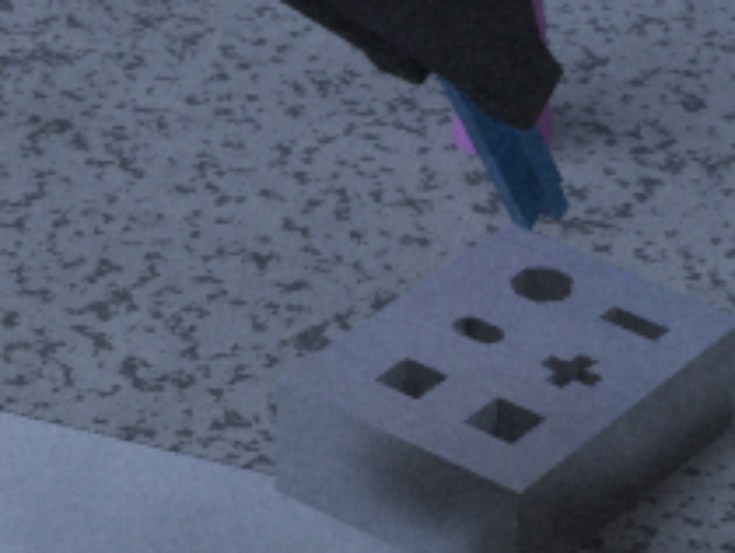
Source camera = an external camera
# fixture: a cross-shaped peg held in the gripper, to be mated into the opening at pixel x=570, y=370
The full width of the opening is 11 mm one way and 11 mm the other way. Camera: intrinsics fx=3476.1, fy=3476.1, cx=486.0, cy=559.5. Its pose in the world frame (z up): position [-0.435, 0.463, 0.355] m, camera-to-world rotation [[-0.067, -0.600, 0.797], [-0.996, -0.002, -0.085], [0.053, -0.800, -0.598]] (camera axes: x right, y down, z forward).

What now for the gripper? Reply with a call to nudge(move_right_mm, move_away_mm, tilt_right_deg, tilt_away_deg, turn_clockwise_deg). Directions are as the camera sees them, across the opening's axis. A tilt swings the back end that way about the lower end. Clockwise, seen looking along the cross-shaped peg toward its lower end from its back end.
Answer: nudge(7.5, 14.5, 16, 30, 0)

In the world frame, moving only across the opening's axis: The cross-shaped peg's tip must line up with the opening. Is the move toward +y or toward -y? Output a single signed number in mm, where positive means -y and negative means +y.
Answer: 9.3

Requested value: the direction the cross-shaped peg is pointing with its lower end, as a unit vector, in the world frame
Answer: [0.44, -0.34, -0.83]

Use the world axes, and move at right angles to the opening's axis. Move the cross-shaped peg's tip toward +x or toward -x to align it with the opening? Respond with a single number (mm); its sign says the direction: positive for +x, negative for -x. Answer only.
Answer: 13.5

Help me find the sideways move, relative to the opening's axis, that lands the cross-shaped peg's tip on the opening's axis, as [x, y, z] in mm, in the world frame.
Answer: [13.5, -9.3, 0.0]
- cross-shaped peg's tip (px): [538, 202]
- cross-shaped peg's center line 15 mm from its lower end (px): [515, 155]
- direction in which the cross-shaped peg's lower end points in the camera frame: [0.26, 0.40, 0.88]
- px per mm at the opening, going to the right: 5.8
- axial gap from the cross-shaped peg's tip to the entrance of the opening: 41.9 mm
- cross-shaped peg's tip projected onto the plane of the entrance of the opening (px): [523, 415]
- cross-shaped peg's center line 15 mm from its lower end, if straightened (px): [544, 121]
